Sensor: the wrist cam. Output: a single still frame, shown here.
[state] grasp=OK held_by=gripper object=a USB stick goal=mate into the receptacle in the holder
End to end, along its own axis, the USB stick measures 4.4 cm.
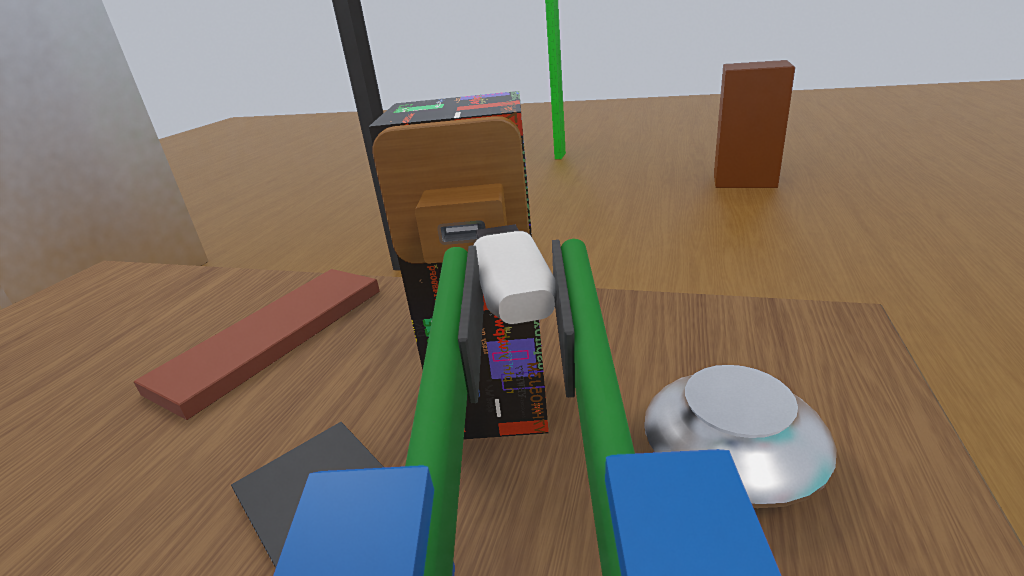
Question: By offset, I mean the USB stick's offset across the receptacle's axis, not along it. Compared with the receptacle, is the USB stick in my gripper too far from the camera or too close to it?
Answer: It's too close to the camera.
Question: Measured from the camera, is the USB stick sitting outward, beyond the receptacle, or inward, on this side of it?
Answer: Inward
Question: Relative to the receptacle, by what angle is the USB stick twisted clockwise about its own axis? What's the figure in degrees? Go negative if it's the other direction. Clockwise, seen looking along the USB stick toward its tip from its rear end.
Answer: +1
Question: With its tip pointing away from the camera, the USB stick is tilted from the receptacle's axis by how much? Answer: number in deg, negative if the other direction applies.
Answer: +3
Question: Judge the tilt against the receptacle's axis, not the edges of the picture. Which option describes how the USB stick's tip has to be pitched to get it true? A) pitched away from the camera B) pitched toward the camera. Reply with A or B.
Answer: B
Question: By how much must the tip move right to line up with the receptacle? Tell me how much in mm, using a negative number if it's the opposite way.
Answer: -10.2
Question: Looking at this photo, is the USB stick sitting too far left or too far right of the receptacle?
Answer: It's sitting too far right.
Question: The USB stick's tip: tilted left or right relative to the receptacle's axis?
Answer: Left
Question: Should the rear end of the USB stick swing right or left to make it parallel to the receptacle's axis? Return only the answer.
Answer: Left
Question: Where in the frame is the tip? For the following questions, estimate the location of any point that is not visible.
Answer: (496, 233)
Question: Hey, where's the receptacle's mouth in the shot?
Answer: (462, 232)
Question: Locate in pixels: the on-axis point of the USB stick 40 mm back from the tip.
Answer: (523, 297)
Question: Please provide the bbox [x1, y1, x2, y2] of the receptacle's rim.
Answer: [440, 223, 483, 242]
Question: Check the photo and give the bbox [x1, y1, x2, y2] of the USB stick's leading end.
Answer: [475, 223, 516, 243]
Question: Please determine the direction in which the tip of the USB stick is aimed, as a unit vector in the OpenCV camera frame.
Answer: [-0.18, -0.45, 0.88]
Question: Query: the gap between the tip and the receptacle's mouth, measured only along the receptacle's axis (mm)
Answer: 2.3 mm
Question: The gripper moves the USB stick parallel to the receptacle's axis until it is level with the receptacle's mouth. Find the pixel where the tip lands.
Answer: (496, 230)
